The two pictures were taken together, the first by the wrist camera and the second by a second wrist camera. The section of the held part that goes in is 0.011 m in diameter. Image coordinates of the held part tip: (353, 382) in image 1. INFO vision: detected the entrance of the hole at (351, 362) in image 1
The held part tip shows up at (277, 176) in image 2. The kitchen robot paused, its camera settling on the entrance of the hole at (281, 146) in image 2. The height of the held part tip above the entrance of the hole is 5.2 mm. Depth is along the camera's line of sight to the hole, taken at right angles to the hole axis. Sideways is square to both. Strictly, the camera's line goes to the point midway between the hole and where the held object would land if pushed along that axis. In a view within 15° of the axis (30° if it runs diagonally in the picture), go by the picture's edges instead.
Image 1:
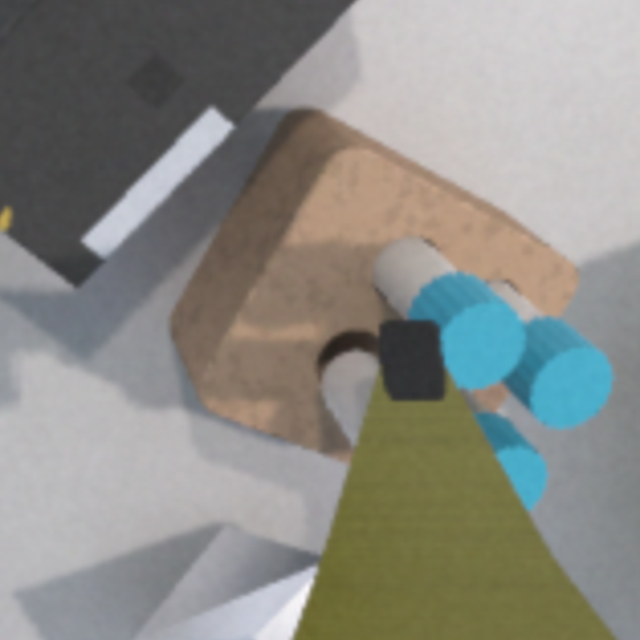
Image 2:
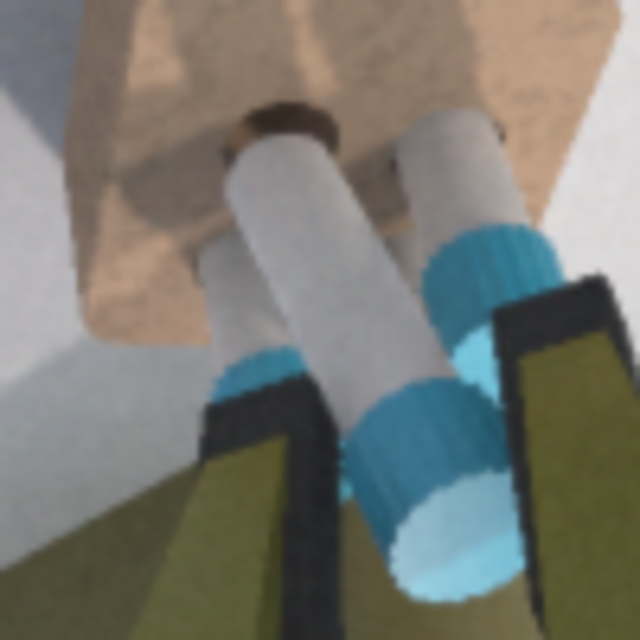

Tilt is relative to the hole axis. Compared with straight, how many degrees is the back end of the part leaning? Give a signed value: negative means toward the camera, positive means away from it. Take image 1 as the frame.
-12°
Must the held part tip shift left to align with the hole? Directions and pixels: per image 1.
No
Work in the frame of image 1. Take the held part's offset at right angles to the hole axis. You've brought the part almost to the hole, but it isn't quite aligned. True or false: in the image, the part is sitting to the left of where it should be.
True
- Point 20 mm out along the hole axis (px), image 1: (394, 421)
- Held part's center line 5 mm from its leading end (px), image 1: (360, 391)
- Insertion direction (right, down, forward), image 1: [-0.32, -0.41, 0.85]
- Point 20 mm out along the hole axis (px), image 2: (317, 293)
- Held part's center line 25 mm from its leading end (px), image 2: (361, 332)
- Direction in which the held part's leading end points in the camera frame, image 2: [-0.31, -0.56, 0.77]
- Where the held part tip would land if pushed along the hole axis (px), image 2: (269, 140)
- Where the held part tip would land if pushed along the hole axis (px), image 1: (343, 368)
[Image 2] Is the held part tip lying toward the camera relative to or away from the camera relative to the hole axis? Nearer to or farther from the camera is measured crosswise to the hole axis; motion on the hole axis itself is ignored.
Toward
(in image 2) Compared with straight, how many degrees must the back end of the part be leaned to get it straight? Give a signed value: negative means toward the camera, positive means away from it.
+8°
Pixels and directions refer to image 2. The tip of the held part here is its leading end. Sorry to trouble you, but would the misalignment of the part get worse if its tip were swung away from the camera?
Yes
